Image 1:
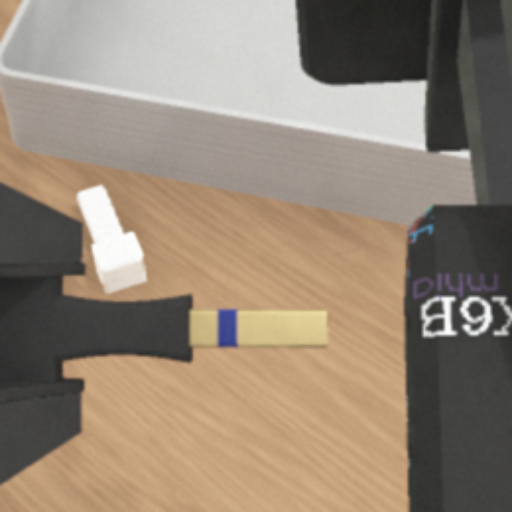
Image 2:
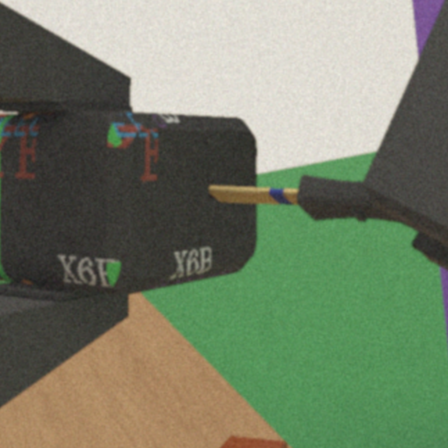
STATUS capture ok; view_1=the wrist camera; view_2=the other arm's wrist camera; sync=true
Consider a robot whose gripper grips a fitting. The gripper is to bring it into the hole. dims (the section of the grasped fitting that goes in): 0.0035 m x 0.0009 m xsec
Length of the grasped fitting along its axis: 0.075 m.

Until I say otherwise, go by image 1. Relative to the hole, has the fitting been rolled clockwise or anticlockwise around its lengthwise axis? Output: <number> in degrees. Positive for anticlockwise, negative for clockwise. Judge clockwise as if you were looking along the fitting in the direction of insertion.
-25

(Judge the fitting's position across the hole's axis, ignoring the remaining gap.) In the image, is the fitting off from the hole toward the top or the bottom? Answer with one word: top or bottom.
top

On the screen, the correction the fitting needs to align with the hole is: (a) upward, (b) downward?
(b) downward

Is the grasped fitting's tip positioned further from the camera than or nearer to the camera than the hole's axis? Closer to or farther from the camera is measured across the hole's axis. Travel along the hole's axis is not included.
further

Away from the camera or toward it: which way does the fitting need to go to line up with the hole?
toward
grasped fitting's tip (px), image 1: (327, 328)
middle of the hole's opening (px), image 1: (410, 453)
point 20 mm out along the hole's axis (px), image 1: (186, 450)
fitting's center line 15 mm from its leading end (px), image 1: (166, 328)
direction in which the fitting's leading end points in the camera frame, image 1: [0.99, -0.01, -0.16]
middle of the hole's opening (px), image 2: (215, 194)
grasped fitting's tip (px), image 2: (215, 193)
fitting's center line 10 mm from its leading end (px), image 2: (288, 197)
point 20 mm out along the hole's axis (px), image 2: (352, 200)
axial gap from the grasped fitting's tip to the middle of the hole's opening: 7.3 mm
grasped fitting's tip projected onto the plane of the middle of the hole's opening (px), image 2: (166, 191)
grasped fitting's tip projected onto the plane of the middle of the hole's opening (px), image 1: (407, 328)

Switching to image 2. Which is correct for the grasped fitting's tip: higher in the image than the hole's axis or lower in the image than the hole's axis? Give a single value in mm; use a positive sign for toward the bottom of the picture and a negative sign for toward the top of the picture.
-0.1
